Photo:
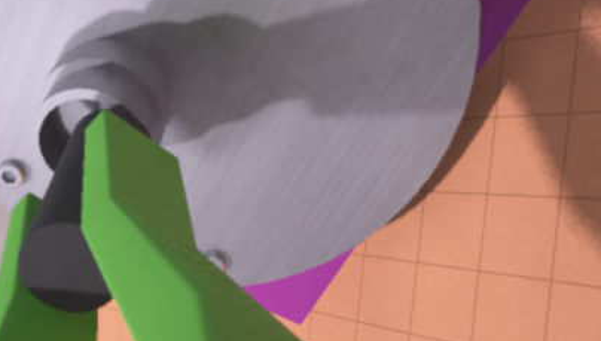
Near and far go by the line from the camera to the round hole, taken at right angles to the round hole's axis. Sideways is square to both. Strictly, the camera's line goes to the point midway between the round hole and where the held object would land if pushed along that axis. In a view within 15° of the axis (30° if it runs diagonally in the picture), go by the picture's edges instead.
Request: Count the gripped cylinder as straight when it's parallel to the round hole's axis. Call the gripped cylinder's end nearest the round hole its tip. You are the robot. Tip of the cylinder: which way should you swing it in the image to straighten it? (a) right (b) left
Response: a
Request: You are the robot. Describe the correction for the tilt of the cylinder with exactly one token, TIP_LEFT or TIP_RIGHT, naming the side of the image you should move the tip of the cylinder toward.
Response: TIP_RIGHT
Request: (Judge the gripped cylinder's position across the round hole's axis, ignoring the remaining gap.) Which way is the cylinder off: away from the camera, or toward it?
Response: toward
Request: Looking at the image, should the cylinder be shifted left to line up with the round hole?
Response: Yes
